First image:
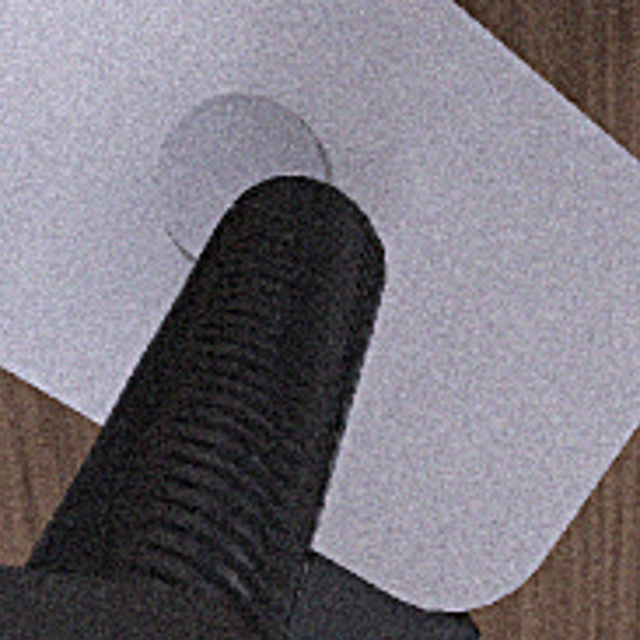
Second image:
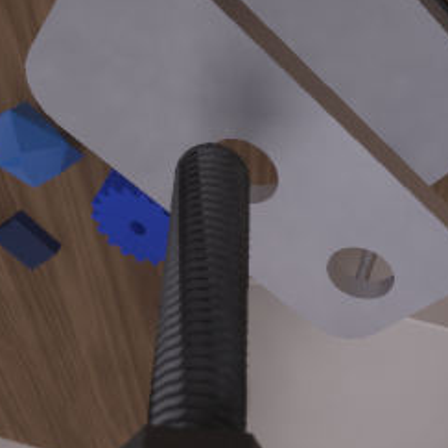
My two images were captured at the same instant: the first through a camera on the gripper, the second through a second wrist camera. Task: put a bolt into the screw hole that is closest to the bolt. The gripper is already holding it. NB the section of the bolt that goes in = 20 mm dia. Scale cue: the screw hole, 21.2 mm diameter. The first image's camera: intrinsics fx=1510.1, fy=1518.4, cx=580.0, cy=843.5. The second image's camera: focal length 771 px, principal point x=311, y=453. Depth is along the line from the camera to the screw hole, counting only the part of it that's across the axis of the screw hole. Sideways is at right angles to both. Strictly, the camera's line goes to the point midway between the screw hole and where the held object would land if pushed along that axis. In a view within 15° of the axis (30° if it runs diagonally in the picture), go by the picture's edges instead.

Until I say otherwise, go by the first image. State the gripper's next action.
Swing the bolt's rear end 17° right and 8° up in the image, pivoting on its tip. Move the bolt 4 mm left and 6 mm up in the image. Then push it straight in.
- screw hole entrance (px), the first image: x=246, y=192
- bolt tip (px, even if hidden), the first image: x=302, y=260
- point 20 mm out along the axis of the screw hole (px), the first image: x=270, y=222
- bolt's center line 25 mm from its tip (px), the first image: x=268, y=343
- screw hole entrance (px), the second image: x=241, y=172
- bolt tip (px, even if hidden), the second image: x=213, y=175
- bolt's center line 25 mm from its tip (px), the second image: x=209, y=233
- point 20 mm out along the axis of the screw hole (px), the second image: x=218, y=221
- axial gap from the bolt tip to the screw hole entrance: 10 mm
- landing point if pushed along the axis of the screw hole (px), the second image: x=225, y=150
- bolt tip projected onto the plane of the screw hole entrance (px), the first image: x=289, y=243
